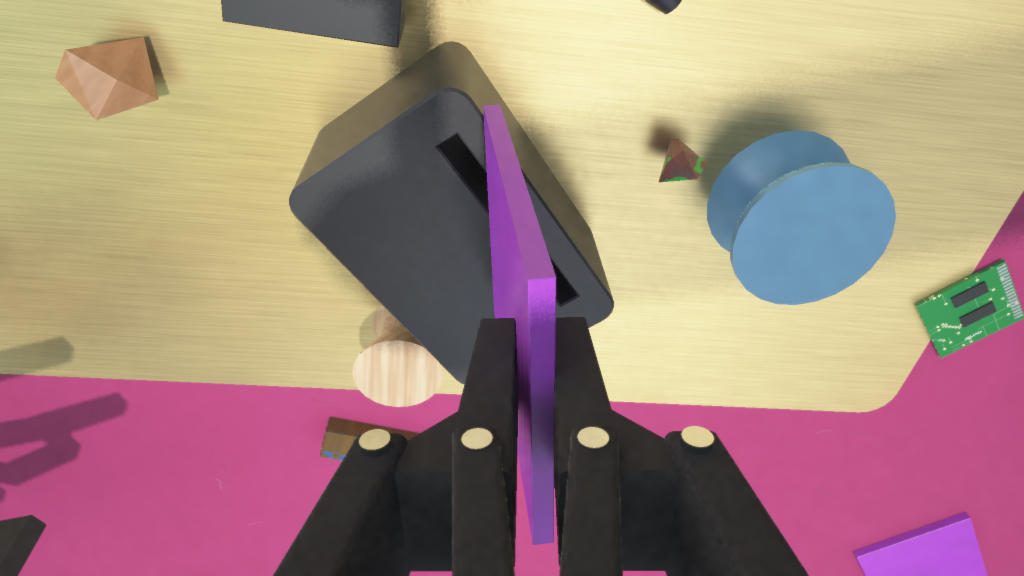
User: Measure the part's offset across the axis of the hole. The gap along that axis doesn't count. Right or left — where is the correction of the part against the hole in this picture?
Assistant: Right

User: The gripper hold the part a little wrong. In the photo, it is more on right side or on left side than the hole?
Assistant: Left side

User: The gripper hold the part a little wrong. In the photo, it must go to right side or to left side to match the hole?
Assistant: Right side

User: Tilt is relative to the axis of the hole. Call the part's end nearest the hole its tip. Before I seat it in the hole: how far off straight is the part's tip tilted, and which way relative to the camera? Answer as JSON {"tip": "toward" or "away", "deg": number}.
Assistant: {"tip": "away", "deg": 2}

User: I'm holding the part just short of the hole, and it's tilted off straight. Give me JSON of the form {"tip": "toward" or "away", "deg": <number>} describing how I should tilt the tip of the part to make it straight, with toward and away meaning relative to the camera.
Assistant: {"tip": "toward", "deg": 2}

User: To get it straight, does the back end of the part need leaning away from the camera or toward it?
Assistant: Away from the camera

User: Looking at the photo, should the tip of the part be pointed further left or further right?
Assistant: It should be pointed further right.

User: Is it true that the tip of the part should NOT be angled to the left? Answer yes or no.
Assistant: yes

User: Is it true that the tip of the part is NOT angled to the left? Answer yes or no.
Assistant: no

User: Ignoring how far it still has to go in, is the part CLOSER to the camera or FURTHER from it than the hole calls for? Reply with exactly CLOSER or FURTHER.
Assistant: CLOSER

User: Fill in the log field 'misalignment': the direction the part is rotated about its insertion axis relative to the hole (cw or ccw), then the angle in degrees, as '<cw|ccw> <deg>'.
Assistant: cw 31

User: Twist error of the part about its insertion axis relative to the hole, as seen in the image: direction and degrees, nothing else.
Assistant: clockwise 31°
